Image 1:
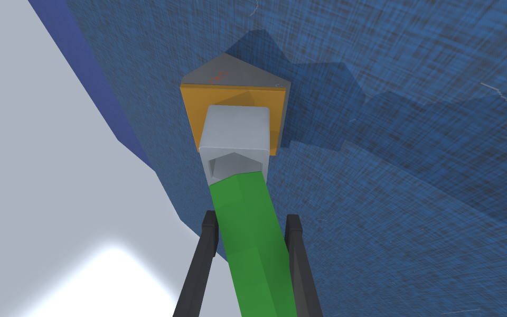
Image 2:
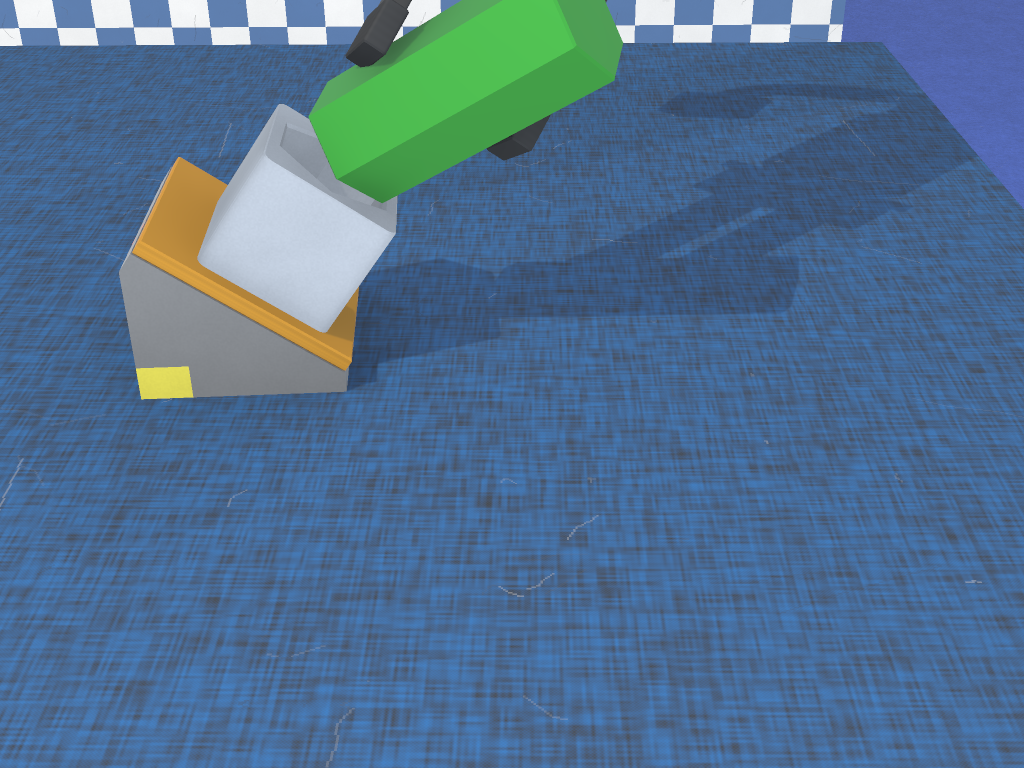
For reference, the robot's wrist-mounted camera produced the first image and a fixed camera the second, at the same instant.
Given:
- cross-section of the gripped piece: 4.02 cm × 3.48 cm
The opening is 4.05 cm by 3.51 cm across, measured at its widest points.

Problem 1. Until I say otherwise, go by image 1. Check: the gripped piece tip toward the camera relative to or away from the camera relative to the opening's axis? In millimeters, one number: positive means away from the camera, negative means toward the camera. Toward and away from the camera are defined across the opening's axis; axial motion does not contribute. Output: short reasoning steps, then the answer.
Image 1: tip at (235,181), opening at (235,171)
Image 2: tip at (353,143), opening at (335,166)
Let g be the gap along the axis, d the offset away from image 1's camera, and s the offset to the right in image 1
s ≈ 0.7 mm
In image 1 it looks 6.8 mm out along the axis: 0.83 g + 0.56 d = 6.8
In image 2 it looks 8.6 mm out along the axis: 0.94 g - 0.33 d + 0.02 s = 8.6
Solving: g = 8.8 mm, d = -0.9 mm
So: -0.9
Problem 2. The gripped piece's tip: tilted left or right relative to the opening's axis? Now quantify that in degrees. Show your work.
Tip at (235,181)
50 mm back along its center line: (257,257)
If it were straight, that would be at (227,259)
The difference has a component of 31.2 px right
At about 1.72 px/mm, that's 31.2 / 1.72 = 18.1 mm
Its tail end leans asin(18.1 / 50) = 21° that way, so its tip points left
So: left, 21°
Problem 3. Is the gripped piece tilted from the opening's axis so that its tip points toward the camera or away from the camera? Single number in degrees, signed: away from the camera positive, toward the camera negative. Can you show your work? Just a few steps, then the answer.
If it were straight, the gripped piece would be seen about 59° from end-on
It's seen about 77° from end-on
Its tail end leans 77 - 59 = 18° away from the camera, so its tip points toward the camera
So: -18
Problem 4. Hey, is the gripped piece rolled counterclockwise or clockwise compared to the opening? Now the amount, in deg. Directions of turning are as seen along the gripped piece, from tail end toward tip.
clockwise, 1°
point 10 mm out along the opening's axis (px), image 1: (234,183)
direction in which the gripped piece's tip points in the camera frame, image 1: [-0.29, -0.91, 0.29]
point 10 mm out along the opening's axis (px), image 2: (353,140)
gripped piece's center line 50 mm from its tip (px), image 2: (482,70)
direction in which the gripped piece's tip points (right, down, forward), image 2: [-0.80, 0.33, 0.50]
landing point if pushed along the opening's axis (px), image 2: (338,166)
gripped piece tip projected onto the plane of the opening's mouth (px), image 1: (236,170)
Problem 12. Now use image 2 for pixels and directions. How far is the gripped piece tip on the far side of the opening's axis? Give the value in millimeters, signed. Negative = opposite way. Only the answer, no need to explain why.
0.8
